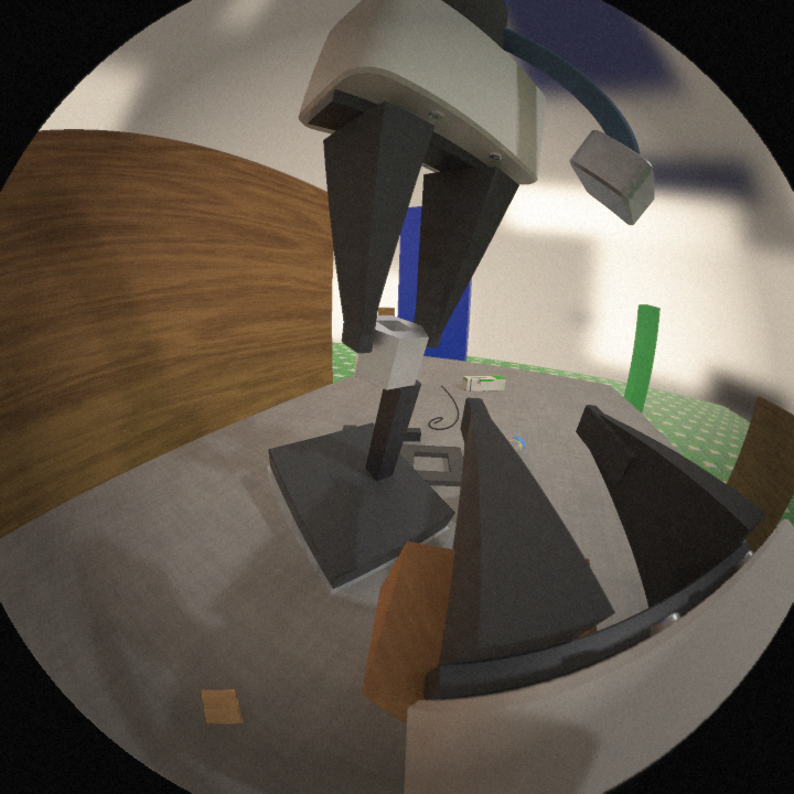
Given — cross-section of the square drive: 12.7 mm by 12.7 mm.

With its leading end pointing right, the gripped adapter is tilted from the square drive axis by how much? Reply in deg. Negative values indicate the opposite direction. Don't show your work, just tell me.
0
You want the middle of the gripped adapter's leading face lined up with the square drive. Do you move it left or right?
right
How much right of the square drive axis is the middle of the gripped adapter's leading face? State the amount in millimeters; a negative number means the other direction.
-9.9
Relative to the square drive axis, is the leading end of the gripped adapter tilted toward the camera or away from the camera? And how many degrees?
toward, 1°
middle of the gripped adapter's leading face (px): (383, 372)
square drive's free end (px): (403, 379)
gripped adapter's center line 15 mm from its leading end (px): (390, 343)
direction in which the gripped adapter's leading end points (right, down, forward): [-0.23, 0.83, 0.51]
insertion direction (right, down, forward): [-0.22, 0.82, 0.52]
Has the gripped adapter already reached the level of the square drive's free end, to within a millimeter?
yes
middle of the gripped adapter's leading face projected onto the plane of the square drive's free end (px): (383, 374)
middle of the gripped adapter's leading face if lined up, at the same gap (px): (404, 377)
